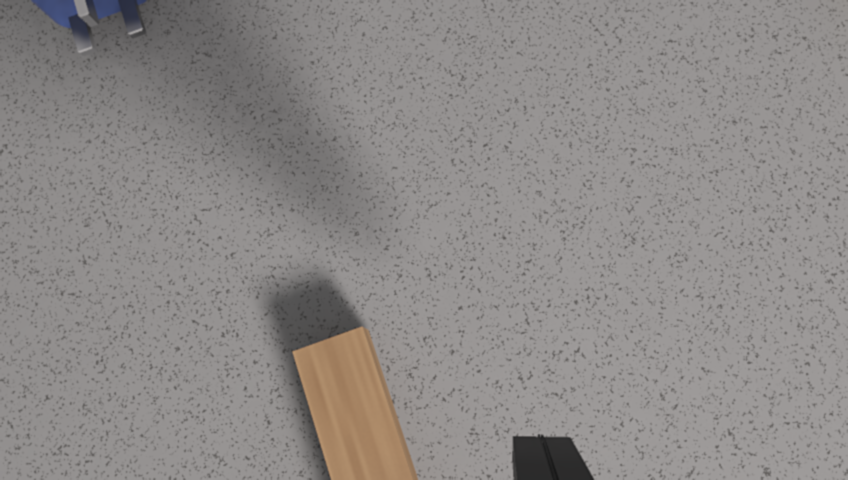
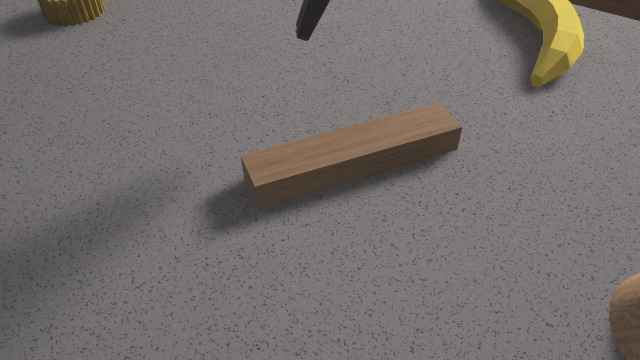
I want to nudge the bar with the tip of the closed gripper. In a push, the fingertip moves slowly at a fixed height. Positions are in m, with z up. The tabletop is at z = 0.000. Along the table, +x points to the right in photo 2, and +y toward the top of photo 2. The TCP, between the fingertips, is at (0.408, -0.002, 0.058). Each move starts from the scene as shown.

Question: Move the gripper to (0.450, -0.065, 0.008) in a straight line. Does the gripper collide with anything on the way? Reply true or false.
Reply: true

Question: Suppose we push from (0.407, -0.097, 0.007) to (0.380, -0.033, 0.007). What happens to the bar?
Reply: It slides, and turns clockwise by about 40° (seen from above).

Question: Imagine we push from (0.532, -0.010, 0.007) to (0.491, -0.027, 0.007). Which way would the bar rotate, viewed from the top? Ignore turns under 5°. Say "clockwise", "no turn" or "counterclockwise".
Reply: no turn

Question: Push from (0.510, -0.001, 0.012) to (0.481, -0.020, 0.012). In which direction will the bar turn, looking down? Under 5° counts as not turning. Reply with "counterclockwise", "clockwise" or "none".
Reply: none

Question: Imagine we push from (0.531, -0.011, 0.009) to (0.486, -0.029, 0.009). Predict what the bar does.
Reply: It slides along with almost no turn.

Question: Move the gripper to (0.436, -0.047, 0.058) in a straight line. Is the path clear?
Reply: Yes.

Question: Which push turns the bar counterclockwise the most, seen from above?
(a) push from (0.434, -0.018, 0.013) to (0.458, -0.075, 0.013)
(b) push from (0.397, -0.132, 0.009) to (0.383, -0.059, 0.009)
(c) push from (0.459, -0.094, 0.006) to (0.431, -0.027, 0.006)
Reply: (c)

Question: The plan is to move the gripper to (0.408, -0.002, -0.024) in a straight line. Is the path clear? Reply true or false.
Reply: false
